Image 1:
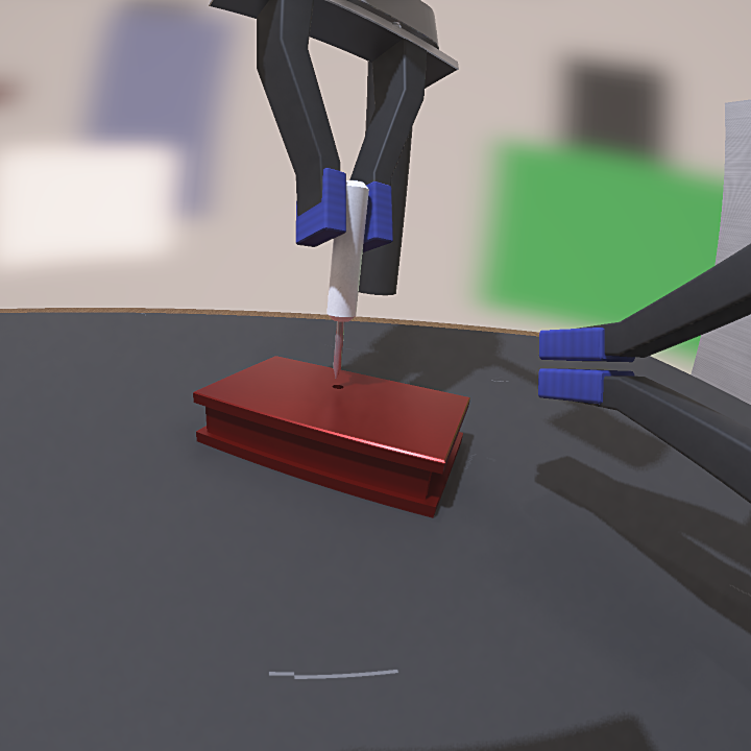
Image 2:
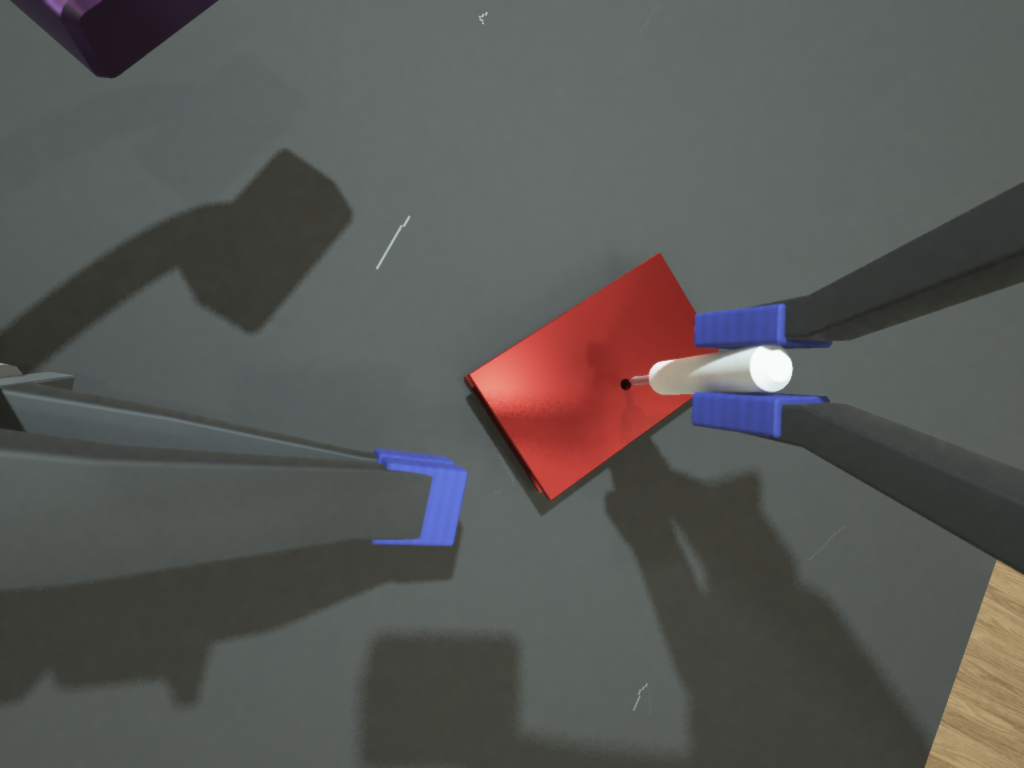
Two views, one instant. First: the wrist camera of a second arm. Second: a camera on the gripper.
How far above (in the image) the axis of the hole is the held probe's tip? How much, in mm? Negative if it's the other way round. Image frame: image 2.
+1.0

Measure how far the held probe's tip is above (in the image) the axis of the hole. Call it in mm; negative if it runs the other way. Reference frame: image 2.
+1.0

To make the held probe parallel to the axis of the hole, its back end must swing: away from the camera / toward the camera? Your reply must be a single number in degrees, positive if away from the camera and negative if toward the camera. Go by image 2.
0

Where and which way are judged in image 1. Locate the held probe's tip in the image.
[336, 379]

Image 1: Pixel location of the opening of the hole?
[337, 386]

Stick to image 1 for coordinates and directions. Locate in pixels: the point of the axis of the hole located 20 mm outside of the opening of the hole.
[342, 331]

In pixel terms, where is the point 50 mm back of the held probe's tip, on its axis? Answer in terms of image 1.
[349, 232]

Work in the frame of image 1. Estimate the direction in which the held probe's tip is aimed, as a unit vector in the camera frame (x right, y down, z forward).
[-0.11, 0.94, 0.32]

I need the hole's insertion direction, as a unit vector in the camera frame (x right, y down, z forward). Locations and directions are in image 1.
[-0.11, 0.94, 0.32]

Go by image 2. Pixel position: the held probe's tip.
[629, 381]

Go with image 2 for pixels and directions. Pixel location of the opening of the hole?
[625, 384]

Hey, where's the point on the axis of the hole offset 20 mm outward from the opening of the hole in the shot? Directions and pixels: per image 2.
[654, 382]

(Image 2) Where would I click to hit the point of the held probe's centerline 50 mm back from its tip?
[724, 372]

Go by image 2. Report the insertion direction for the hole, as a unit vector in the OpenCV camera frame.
[-0.19, 0.04, 0.98]

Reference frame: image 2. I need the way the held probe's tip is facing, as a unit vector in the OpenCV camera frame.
[-0.19, 0.04, 0.98]

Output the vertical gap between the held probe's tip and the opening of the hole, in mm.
3.0 mm

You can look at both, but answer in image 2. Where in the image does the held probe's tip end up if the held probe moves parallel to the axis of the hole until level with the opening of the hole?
[625, 381]

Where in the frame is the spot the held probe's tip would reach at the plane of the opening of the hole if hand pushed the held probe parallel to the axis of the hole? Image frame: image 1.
[335, 387]
